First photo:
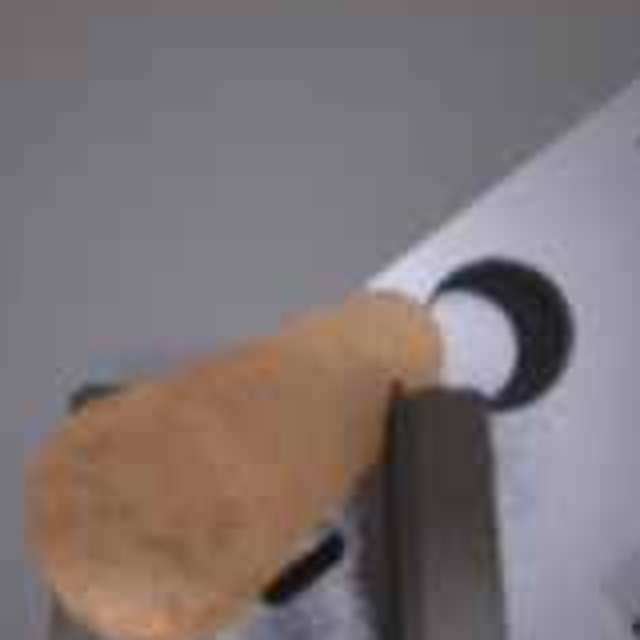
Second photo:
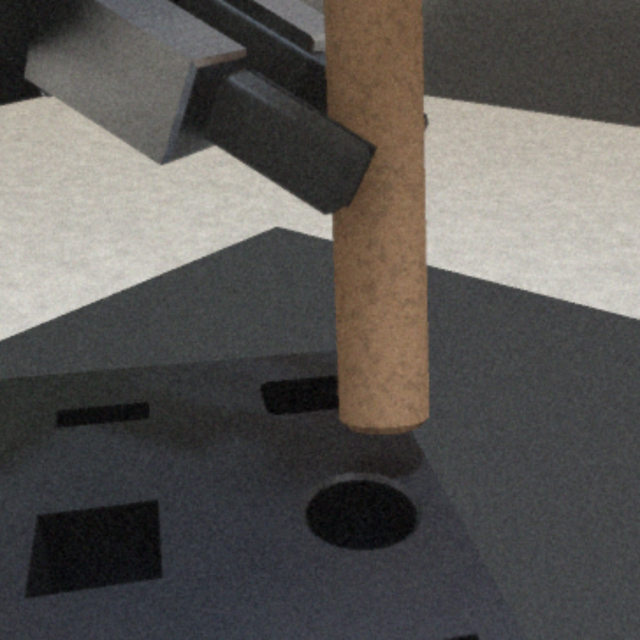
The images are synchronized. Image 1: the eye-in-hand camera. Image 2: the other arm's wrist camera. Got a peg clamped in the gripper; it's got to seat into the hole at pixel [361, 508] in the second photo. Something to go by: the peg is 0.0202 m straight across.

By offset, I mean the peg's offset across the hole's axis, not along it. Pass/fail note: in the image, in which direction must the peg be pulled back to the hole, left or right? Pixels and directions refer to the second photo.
Left
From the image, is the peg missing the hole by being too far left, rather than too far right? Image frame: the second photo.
No
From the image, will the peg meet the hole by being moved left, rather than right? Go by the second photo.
Yes
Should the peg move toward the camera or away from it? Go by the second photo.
toward
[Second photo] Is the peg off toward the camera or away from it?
away
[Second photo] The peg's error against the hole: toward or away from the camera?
Away
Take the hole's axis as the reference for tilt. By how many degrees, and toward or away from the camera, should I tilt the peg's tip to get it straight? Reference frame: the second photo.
19 degrees, away from the camera.
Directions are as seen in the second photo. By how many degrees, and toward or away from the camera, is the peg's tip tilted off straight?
19 degrees, toward the camera.
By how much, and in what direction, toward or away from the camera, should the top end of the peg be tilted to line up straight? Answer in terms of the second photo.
19° toward the camera
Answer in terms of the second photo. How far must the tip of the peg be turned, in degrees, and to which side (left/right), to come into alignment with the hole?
4 degrees, left
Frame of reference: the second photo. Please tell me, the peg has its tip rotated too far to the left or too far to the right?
Too far to the right.
